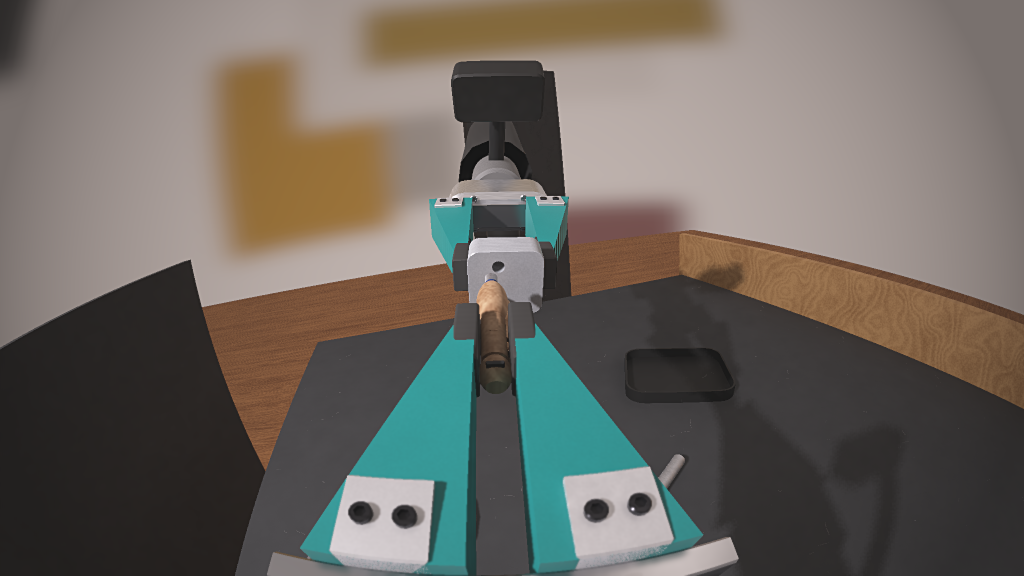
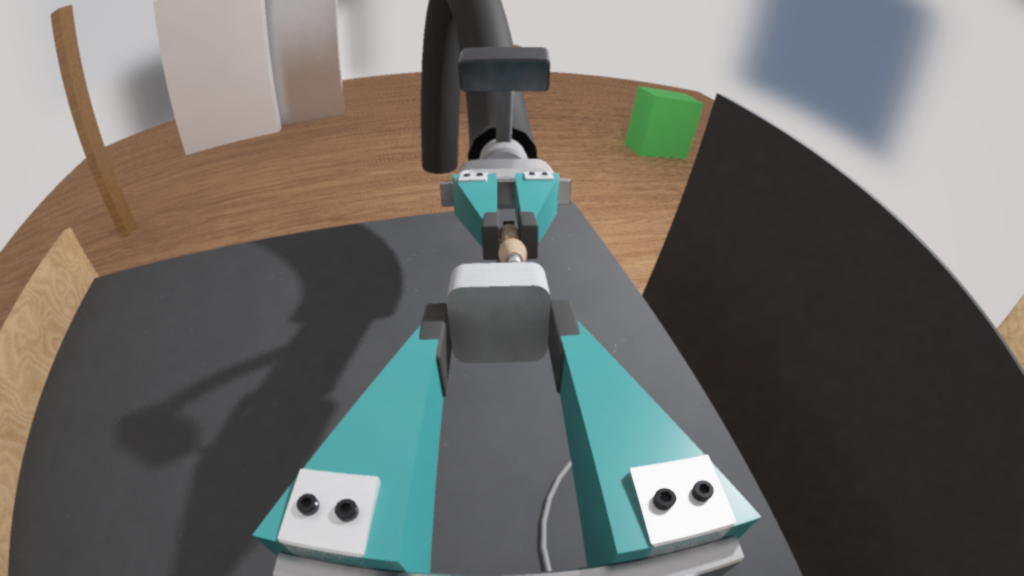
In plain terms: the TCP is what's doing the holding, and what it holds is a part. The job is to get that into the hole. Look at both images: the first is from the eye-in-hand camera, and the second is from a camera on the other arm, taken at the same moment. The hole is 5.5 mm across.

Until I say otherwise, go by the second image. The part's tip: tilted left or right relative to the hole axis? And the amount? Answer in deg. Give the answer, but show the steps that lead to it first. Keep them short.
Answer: Tip at (514, 265)
50 mm back along its center line: (508, 233)
If it were straight, that would be at (510, 220)
The difference has a component of 2.4 px left
At about 2.0 px/mm, that's 2.4 / 2.0 = 1.2 mm
Its back end leans asin(1.2 / 50) = 1° that way, so its tip points right
Final answer: 1° right

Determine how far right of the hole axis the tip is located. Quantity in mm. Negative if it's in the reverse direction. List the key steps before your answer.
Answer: Tip at (514, 265), hole at (507, 280)
Gap along the axis ≈ 10.6 mm
Pushed straight in, it lands at (516, 279)
Its miss has a component of 8.9 px right
Scale that way ≈ 2.82 px/mm
Offset = 8.9 / 2.82 = 3.2 mm
Final answer: 3.2

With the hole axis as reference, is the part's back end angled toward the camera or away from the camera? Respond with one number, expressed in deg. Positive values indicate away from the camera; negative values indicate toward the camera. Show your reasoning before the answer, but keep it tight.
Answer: Tip at (514, 265)
50 mm back along its center line: (508, 233)
If it were straight, that would be at (510, 220)
The difference has a component of 13.2 px away from the camera
At about 1.85 px/mm, that's 13.2 / 1.85 = 7.1 mm
Its back end leans asin(7.1 / 50) = 8° that way, so its tip points toward the camera
Final answer: 8

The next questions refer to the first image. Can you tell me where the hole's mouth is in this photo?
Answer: (498, 267)

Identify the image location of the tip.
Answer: (491, 277)

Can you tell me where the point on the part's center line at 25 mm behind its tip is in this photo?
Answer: (492, 319)

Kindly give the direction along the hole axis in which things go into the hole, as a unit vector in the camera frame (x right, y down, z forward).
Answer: [-0.05, -0.49, 0.87]

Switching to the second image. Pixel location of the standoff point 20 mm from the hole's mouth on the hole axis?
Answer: (505, 256)

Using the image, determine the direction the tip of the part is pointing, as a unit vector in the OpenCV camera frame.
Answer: [0.05, 0.38, -0.92]

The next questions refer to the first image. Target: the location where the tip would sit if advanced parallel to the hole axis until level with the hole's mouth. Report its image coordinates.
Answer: (491, 266)
